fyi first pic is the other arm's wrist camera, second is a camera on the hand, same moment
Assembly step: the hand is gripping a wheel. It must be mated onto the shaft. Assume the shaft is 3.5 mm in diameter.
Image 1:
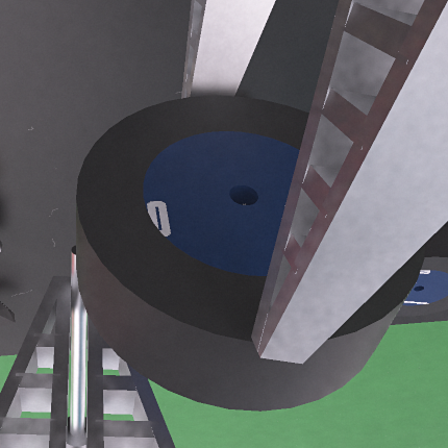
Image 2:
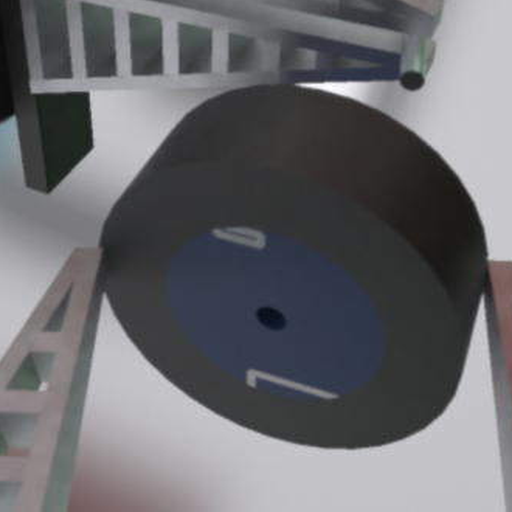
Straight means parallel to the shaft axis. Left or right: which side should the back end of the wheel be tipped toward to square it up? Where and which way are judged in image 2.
Right
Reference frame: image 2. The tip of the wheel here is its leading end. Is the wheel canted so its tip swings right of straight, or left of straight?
Right
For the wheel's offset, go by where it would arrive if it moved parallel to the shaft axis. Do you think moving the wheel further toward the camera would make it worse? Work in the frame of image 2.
No
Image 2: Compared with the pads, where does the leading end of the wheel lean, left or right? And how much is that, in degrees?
18° right
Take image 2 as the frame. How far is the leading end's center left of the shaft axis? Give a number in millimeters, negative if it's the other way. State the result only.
11.0
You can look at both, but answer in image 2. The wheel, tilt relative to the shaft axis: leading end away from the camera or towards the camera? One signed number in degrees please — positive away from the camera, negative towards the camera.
1
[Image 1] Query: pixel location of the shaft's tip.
(80, 250)
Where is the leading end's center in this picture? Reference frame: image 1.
(224, 270)
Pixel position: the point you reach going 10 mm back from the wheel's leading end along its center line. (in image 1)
(234, 232)
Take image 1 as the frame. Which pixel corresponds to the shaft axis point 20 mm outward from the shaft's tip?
(81, 161)
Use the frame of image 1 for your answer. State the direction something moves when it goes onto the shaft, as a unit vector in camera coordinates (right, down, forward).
[-0.01, 0.85, 0.52]
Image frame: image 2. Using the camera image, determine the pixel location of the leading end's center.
(314, 228)
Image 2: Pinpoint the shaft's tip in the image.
(412, 80)
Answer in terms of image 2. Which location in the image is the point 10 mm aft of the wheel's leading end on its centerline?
(292, 274)
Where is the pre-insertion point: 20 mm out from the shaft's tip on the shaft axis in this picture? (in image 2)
(406, 175)
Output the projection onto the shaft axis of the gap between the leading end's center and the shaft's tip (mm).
5.1
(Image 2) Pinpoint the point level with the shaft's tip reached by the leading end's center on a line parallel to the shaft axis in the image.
(318, 206)
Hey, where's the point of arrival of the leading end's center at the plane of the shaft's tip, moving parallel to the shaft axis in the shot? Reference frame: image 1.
(220, 291)
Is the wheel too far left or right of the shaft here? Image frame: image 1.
right
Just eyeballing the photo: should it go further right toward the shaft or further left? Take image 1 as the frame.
It should go further left.
